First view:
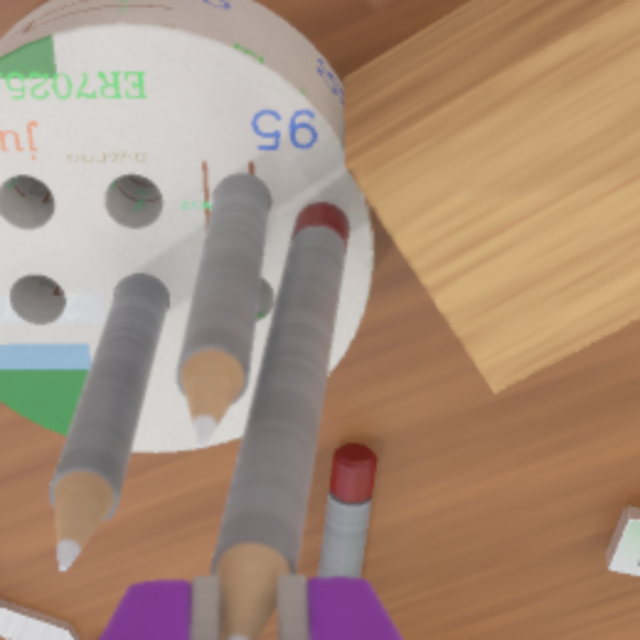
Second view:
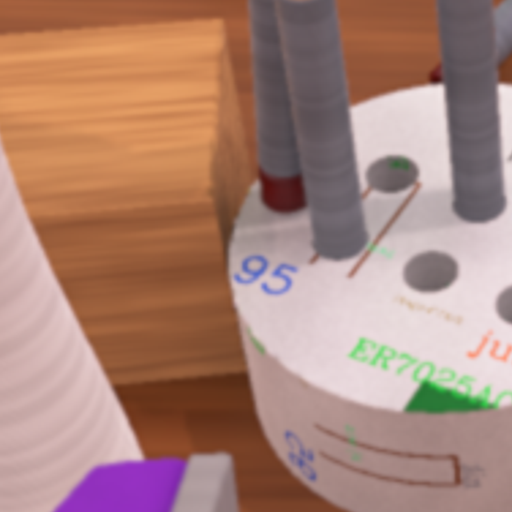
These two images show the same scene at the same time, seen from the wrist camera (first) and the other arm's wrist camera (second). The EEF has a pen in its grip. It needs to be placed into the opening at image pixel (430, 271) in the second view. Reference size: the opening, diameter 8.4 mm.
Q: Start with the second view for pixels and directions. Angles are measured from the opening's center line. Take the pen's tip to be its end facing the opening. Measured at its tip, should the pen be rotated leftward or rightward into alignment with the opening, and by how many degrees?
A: Rightward, 4.6°

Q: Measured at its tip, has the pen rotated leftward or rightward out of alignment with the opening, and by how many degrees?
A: Leftward, 4.6°

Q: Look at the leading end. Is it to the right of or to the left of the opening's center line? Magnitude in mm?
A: 19.6 mm left

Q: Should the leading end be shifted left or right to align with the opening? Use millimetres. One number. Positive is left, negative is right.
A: -19.6

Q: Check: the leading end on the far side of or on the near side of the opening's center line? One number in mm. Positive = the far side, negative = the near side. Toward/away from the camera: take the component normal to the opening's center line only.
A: 18.7

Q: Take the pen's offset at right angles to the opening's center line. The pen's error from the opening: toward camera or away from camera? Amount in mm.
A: Away from camera, 18.7 mm.
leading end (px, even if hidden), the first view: (322, 224)
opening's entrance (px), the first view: (133, 201)
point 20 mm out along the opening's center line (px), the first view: (112, 260)
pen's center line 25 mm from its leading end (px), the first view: (306, 308)
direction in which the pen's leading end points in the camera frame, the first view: [0.09, -0.49, 0.87]
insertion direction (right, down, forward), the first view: [0.01, -0.46, 0.89]
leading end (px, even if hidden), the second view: (287, 199)
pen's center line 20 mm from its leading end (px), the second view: (282, 104)
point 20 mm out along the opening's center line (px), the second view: (421, 177)
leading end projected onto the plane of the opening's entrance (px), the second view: (287, 202)
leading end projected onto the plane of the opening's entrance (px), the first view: (322, 222)

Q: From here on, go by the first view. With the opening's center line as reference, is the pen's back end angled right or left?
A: left
